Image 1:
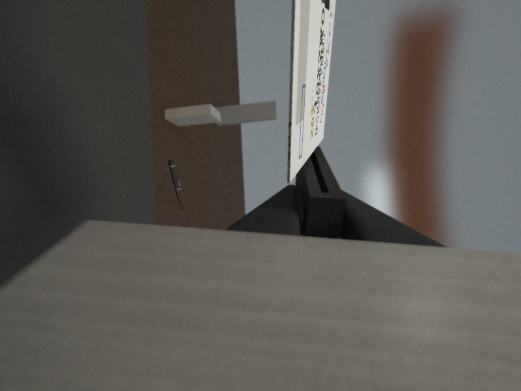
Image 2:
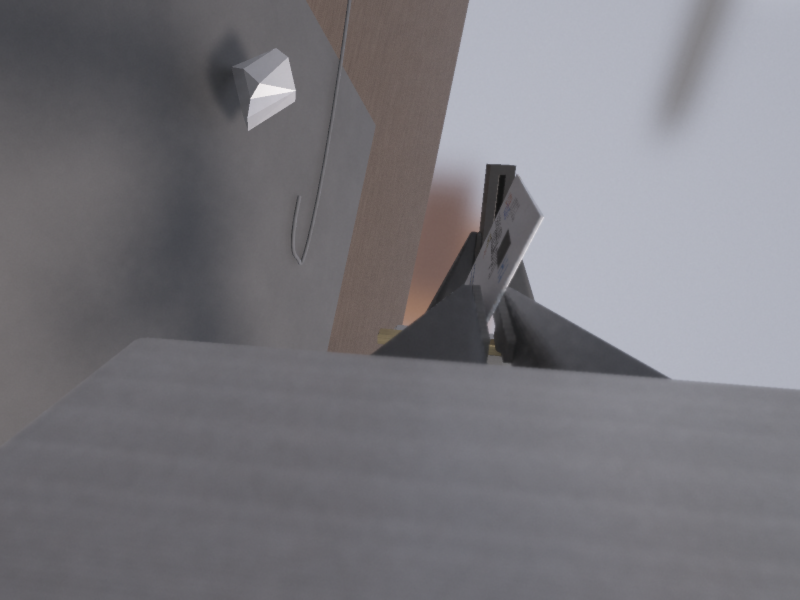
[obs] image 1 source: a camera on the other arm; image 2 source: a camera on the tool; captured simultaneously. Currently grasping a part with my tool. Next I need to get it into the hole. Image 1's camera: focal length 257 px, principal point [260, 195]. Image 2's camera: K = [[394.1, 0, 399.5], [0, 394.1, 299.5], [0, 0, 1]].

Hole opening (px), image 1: [316, 164]
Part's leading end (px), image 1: [308, 156]
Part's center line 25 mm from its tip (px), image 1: [313, 90]
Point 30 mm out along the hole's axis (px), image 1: [326, 83]
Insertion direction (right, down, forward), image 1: [-0.03, 0.91, 0.42]
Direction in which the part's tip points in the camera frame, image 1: [0.03, 0.88, 0.48]
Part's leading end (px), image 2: [489, 234]
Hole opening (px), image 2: [494, 240]
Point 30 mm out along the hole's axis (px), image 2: [500, 255]
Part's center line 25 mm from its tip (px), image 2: [488, 250]
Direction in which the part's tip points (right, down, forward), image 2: [0.21, -0.39, 0.90]
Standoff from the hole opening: 2 mm
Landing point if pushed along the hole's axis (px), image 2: [488, 233]
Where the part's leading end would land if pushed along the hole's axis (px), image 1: [308, 161]
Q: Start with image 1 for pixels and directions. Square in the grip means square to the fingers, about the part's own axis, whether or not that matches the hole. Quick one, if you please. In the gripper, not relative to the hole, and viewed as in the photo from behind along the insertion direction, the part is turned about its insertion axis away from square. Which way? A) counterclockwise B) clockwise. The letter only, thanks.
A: B
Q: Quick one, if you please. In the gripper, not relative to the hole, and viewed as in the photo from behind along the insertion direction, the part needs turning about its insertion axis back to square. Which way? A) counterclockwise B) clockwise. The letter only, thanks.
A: A
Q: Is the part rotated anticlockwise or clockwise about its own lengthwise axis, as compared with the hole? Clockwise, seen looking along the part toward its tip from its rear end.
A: Clockwise
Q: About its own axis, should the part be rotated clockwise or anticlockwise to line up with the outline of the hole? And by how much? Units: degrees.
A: Anticlockwise, 18°
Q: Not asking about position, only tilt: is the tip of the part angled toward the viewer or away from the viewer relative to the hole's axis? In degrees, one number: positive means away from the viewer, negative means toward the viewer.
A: 4
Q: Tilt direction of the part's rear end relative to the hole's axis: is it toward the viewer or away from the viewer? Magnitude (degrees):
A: Toward, 4°
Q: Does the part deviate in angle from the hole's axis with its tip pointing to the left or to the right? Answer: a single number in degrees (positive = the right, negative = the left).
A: 3
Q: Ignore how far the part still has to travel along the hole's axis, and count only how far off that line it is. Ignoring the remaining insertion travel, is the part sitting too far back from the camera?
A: Yes.
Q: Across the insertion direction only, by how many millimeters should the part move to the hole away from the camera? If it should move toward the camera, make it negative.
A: -3 mm
